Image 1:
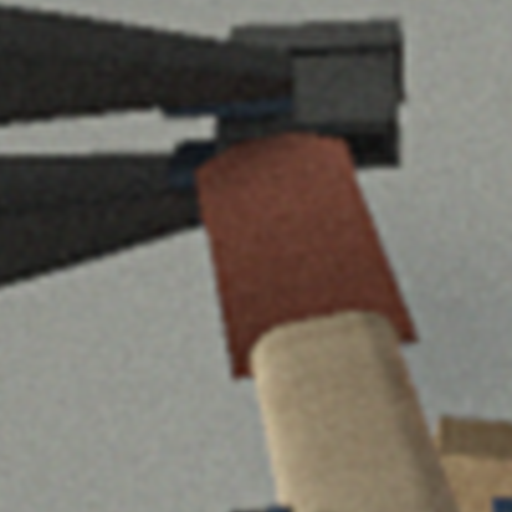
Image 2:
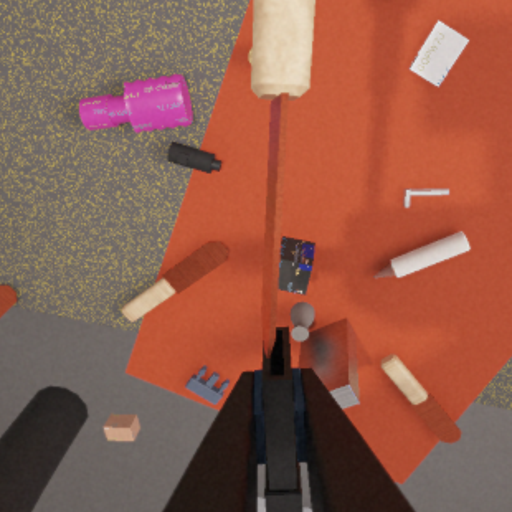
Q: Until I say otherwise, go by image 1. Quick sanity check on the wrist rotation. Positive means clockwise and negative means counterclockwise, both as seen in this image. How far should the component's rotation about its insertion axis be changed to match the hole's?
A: 6°
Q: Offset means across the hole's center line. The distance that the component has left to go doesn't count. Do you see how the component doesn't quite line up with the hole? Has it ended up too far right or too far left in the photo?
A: It's ended up too far left.
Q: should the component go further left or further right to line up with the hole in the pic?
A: further right
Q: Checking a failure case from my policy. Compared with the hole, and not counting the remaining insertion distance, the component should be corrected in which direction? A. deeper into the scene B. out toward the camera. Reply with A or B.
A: A
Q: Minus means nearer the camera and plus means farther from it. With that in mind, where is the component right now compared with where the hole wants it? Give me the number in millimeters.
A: -1.4 mm
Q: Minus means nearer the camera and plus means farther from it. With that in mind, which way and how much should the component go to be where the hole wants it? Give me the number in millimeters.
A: +1.4 mm
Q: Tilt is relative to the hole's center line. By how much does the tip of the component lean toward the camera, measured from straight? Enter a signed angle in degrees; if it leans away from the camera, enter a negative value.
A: 4°
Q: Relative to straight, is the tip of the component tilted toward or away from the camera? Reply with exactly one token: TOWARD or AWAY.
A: TOWARD
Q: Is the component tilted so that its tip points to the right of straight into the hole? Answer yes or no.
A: no
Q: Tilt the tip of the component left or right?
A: Right
